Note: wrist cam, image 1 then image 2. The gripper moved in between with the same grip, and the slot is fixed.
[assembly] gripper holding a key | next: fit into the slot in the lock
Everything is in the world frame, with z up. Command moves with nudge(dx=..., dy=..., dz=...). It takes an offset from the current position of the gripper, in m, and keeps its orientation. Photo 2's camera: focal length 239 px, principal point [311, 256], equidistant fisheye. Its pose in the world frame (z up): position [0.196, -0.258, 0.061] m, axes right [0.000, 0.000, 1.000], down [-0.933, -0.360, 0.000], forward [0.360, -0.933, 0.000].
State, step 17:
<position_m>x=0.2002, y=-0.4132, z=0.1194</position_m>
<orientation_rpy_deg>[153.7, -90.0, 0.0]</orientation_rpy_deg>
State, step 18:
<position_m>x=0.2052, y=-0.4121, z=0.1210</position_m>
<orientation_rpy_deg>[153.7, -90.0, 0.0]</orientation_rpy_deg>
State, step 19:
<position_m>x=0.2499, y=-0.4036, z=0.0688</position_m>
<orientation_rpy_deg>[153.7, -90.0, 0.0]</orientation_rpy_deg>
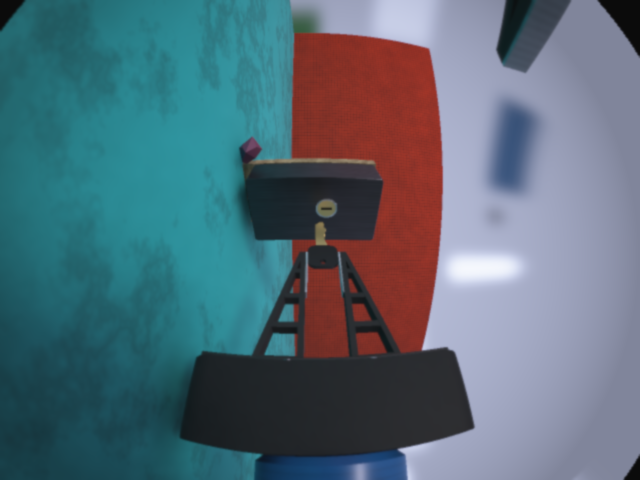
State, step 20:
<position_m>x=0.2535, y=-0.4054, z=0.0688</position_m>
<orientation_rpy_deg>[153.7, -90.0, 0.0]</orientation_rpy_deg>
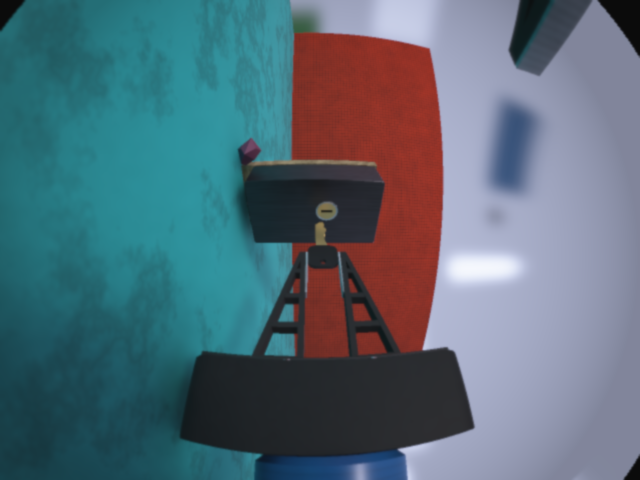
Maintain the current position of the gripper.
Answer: nudge(dx=0.0000, dy=0.0000, dz=0.0000)

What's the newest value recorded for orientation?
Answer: [153.7, -90.0, 0.0]

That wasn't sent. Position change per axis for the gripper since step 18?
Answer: x=0.0483, y=0.0067, z=-0.0522
